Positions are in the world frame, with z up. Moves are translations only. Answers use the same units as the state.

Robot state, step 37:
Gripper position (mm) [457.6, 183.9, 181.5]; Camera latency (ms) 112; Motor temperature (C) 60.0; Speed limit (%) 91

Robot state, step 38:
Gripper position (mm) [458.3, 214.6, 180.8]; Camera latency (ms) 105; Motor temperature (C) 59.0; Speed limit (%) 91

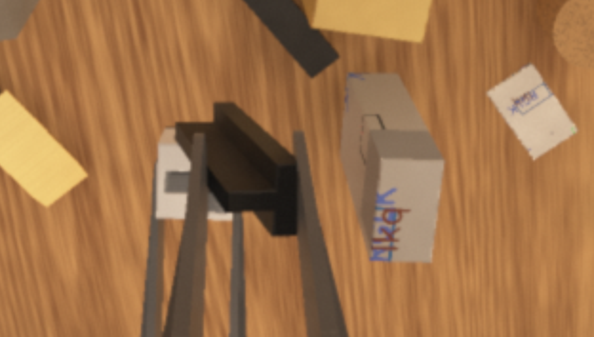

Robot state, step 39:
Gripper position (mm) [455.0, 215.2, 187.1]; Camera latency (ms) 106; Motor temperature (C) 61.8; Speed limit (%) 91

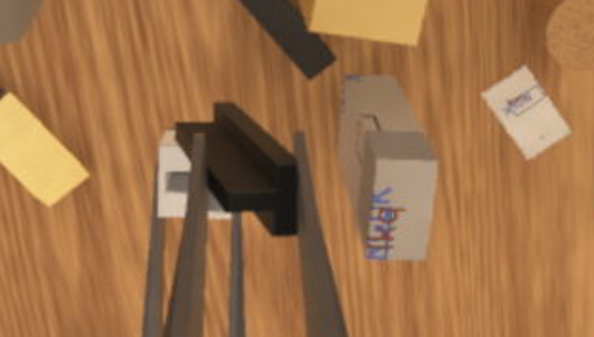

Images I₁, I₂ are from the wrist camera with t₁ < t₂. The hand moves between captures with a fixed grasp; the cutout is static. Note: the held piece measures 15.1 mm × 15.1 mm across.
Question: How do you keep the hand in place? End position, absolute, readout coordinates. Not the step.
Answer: [455.0, 215.2, 187.1]
